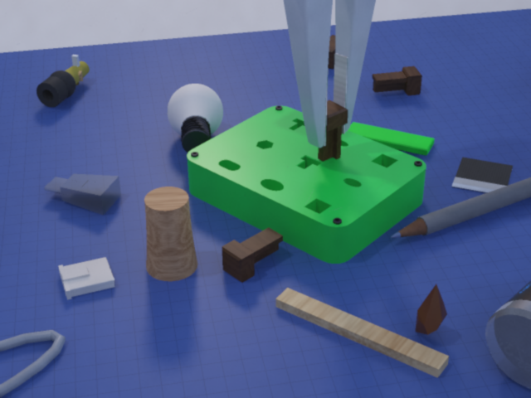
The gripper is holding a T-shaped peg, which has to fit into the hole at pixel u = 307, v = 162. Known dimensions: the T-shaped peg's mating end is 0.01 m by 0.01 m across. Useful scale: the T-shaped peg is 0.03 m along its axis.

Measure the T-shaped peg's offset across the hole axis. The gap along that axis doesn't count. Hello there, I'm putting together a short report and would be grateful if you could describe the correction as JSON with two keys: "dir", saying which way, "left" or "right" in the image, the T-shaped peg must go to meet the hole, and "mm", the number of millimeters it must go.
{"dir": "left", "mm": 10.5}
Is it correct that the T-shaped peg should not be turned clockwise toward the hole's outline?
Yes
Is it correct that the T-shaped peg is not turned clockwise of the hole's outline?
No
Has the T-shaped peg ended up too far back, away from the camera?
Yes
